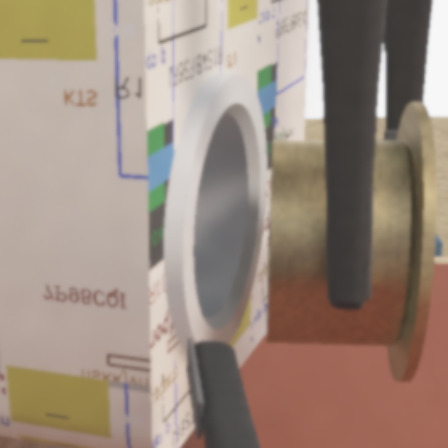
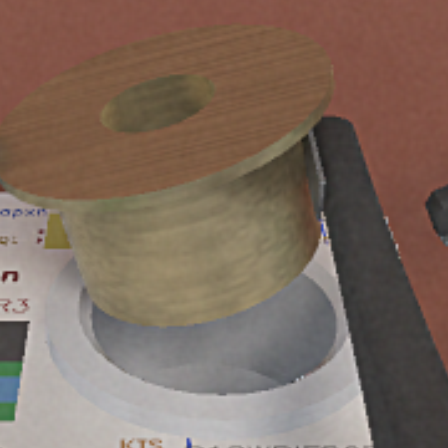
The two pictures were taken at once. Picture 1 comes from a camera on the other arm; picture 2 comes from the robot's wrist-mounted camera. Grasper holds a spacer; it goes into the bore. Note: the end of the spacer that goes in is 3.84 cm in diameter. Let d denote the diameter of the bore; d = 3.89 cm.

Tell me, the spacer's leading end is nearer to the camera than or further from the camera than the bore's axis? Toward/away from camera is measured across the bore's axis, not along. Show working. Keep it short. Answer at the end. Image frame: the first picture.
The first picture: leading end at [269, 243], bore at [229, 218]
The second picture: leading end at [201, 248], bore at [214, 304]
Let g be the gap along the axis, d the offset away from the first picture's camera, and s the offset downward in the first picture
s ≈ 4.0 mm
In the first picture it looks 8.0 mm out along the axis: 0.96 g + 0.28 d = 8.0
In the second picture it looks -2.4 mm across the axis (right is positive): -0.97 d + 0.23 s = -2.4
Solving: g = 7.3 mm, d = 3.4 mm
Answer: further

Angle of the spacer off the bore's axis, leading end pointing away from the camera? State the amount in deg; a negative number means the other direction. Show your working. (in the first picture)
If it were straight, the spacer would be seen about 76° from end-on
It's seen about 91° from end-on
Its tail end leans 91 - 76 = 15° further from the camera, so its leading end points nearer to the camera
Answer: -15
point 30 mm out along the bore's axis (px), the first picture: [390, 231]
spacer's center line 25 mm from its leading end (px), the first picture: [403, 244]
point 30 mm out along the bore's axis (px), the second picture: [219, 136]
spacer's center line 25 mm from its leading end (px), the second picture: [160, 111]
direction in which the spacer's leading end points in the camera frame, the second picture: [0.26, 0.85, 0.45]
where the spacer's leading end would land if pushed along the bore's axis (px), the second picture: [200, 286]
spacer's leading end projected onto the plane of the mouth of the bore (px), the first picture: [232, 239]
